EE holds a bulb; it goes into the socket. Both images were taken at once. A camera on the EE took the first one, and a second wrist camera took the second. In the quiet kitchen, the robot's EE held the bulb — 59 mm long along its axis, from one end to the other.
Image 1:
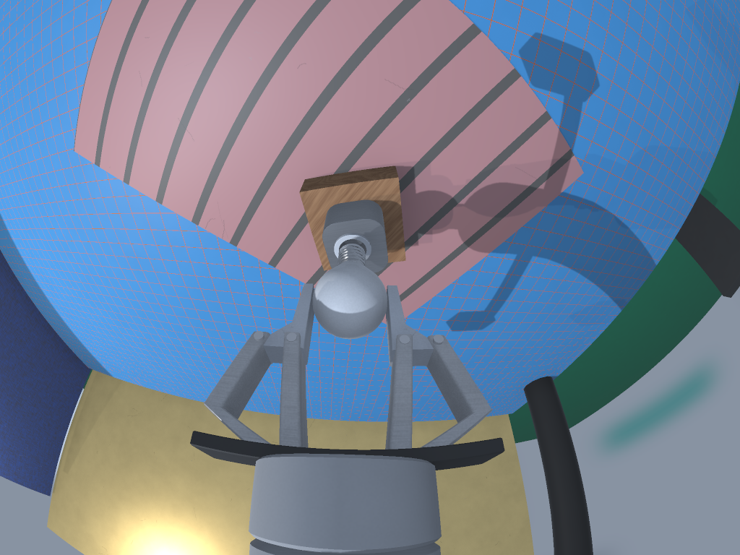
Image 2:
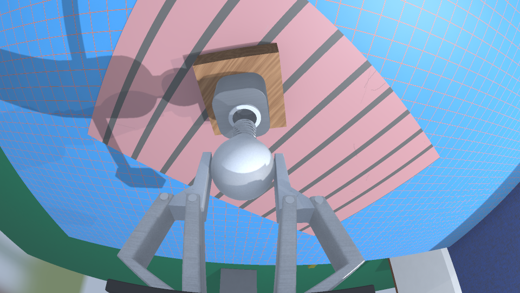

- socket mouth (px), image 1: (352, 250)
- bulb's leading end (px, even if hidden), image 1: (352, 253)
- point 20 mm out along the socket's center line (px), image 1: (351, 271)
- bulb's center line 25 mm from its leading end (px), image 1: (350, 282)
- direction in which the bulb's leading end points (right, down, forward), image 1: [-0.02, -0.69, 0.73]
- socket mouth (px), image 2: (244, 118)
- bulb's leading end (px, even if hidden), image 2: (244, 127)
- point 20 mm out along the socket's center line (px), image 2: (243, 136)
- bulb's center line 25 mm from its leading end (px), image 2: (243, 151)
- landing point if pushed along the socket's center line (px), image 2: (244, 121)
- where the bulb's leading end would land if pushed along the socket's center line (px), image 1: (352, 247)

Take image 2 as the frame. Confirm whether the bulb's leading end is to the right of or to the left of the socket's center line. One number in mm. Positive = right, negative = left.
0.3

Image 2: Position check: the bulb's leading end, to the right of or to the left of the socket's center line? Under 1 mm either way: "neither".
neither

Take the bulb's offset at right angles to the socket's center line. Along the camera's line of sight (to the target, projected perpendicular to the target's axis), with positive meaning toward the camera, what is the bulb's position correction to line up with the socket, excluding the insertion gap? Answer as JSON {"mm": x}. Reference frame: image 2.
{"mm": 2.7}

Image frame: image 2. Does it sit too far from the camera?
Yes.

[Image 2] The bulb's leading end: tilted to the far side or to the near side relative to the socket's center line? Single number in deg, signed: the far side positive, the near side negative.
0

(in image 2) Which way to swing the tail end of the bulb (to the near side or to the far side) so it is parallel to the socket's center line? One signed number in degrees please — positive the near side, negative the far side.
0

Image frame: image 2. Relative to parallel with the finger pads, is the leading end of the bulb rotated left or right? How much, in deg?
0 deg
